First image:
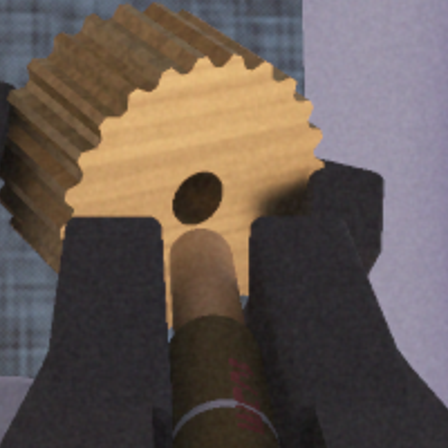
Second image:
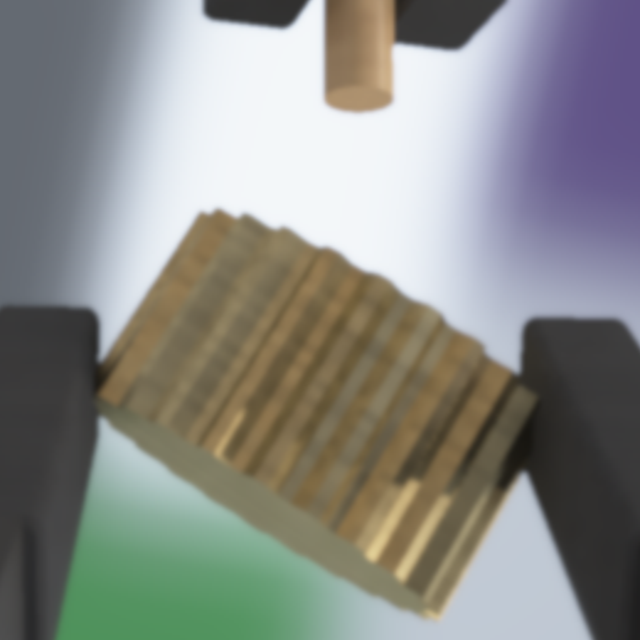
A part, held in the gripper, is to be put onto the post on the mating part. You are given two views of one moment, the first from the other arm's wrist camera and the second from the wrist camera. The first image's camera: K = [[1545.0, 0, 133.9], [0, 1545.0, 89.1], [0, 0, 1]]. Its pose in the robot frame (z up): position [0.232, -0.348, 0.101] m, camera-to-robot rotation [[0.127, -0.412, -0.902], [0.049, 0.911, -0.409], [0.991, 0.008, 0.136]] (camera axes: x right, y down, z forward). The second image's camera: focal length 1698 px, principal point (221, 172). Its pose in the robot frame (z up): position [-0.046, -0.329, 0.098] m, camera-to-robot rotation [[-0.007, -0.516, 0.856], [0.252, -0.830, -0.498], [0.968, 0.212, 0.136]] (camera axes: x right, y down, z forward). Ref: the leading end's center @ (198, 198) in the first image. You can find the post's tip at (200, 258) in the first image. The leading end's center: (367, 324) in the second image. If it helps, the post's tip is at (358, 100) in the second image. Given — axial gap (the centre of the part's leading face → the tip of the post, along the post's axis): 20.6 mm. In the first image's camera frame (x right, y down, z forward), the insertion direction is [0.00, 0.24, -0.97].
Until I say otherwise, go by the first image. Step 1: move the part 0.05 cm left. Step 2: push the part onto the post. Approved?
Not yet. Swing the part's back end 27 degrees right and 15 degrees away from the camera, pivoting on its leading end. Then make that move, and slide it straight on.
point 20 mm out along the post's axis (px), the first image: (193, 198)
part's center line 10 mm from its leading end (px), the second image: (306, 423)
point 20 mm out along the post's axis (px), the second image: (360, 317)
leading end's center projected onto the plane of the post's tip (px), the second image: (365, 100)
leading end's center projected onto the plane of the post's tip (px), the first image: (206, 261)
